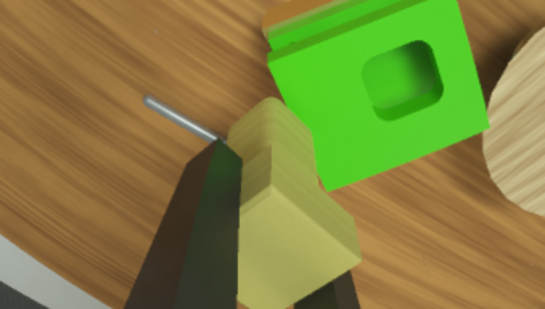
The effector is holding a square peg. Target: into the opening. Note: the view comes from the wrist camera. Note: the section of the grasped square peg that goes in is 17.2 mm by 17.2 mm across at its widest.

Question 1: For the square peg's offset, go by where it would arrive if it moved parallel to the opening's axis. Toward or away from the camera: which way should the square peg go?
Toward the camera
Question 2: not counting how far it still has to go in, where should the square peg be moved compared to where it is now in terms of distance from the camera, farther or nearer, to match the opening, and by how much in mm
nearer, 4 mm
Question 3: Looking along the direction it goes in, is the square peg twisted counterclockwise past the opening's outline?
Yes.
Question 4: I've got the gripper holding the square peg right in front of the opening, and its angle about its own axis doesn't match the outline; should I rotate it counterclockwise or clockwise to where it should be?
Rotate it 20° clockwise.
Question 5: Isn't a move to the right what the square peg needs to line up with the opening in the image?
Yes
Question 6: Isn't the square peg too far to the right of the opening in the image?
No
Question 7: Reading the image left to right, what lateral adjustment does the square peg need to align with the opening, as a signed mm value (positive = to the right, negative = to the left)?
+37 mm
